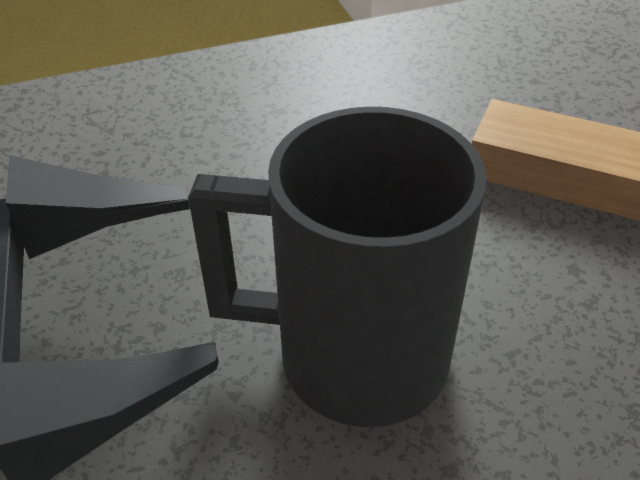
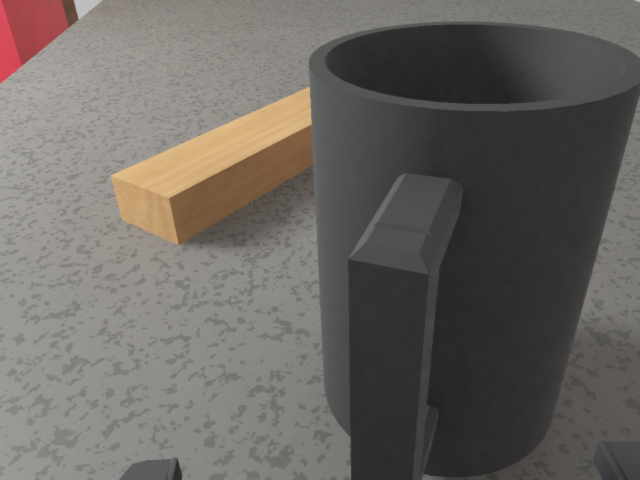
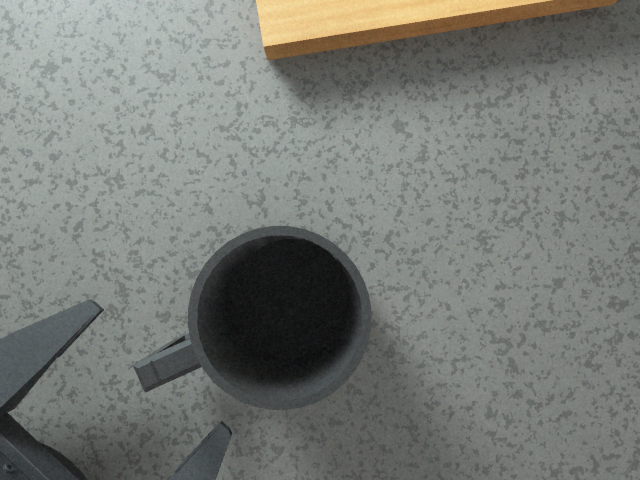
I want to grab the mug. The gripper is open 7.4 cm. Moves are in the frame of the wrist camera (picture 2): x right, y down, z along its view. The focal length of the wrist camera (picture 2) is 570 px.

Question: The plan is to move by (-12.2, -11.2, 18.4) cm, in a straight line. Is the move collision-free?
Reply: No

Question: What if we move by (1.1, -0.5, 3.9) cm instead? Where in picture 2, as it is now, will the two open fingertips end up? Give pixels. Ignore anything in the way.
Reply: (265, 382) and (564, 369)

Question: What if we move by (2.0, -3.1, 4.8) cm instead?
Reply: (302, 277) and (583, 265)
